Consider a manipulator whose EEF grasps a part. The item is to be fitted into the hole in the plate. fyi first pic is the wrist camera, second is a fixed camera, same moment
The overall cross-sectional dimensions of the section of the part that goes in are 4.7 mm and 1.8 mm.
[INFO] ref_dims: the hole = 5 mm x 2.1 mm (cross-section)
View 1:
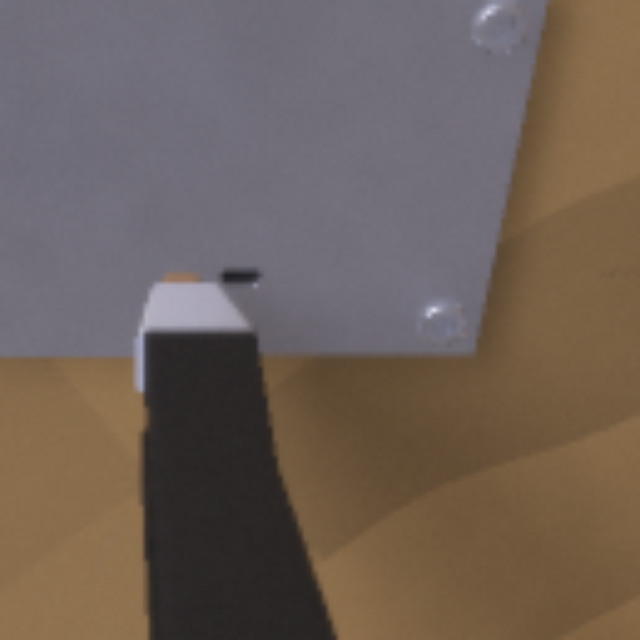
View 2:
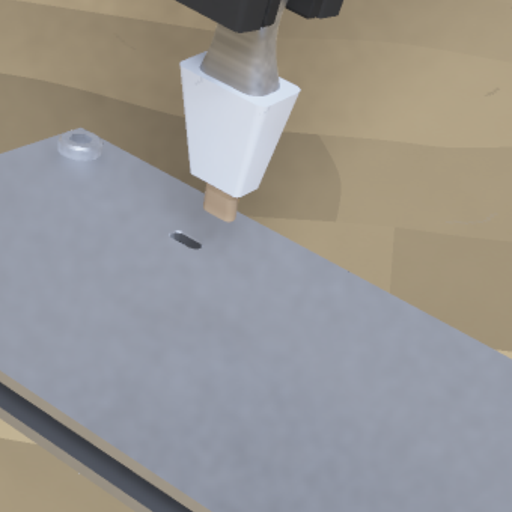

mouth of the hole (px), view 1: (241, 278)
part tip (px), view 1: (181, 280)
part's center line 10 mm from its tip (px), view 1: (189, 321)
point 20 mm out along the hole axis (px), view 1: (269, 366)
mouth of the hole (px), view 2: (186, 239)
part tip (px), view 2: (219, 213)
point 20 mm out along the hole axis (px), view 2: (204, 101)
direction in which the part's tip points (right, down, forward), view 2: [-0.14, 0.80, 0.59]
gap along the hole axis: 10.0 mm
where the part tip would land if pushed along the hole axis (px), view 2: (209, 283)
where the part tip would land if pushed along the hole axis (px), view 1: (170, 238)

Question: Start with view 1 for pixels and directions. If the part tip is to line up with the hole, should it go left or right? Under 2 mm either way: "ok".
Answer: right

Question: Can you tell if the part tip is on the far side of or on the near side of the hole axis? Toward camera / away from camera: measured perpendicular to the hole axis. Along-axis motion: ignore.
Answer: near side

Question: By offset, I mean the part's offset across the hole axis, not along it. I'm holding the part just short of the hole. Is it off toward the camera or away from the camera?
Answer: It's off toward the camera.

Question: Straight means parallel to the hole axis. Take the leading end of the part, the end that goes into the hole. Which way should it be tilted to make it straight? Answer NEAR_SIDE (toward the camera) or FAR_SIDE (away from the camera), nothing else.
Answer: NEAR_SIDE

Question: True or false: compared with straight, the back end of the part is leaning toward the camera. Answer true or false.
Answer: true

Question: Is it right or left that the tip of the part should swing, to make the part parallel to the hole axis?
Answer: left

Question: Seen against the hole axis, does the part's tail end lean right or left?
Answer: left
